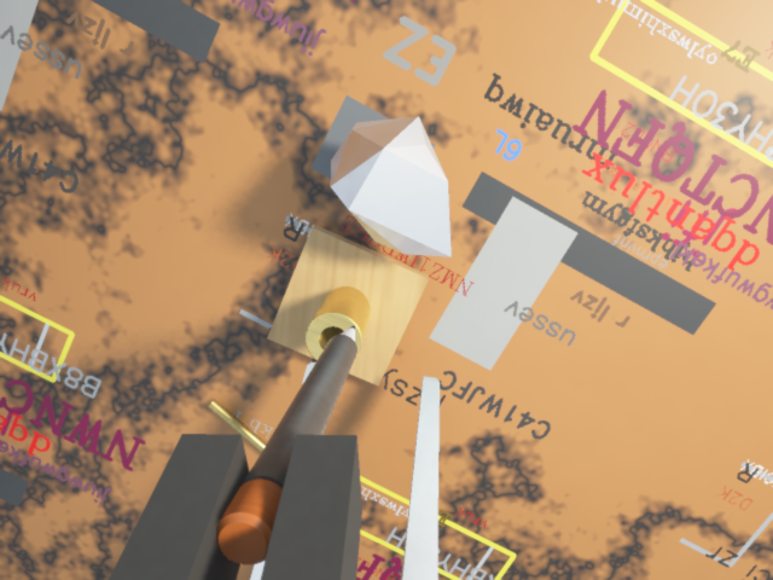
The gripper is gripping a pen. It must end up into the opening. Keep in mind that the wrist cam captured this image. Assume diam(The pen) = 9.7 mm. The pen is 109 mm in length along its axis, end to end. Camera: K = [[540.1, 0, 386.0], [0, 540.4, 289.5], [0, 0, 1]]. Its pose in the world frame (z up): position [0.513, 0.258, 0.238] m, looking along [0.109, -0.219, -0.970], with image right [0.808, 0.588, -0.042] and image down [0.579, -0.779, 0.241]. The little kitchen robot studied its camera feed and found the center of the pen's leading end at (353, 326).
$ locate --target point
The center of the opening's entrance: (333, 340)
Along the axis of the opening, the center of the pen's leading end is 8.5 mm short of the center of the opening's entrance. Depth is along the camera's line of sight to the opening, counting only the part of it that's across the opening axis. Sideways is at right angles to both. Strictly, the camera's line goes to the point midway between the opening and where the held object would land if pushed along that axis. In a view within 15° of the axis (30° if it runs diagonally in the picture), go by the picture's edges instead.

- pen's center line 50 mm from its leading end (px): (323, 386)
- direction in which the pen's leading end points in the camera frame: [0.10, -0.24, 0.96]
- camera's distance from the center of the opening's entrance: 20.1 cm

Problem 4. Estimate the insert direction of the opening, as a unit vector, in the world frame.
[0.00, 0.00, -1.00]

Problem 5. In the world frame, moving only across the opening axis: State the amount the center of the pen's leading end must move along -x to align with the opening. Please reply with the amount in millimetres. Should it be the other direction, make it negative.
2.0

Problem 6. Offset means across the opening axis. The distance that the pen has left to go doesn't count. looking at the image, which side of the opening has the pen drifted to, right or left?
right

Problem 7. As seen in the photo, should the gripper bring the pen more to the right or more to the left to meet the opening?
It should bring it more to the left.

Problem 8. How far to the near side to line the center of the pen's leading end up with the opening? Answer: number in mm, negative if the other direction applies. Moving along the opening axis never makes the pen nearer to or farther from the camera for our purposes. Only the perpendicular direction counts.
-10.6

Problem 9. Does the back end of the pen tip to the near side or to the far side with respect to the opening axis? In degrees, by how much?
far side, 1.4°

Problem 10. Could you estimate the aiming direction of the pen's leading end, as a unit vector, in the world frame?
[0.04, 0.04, -1.00]

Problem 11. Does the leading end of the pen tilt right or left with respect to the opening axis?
right

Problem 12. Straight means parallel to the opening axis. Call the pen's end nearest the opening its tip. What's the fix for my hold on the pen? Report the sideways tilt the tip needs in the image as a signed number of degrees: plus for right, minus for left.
-3.1°
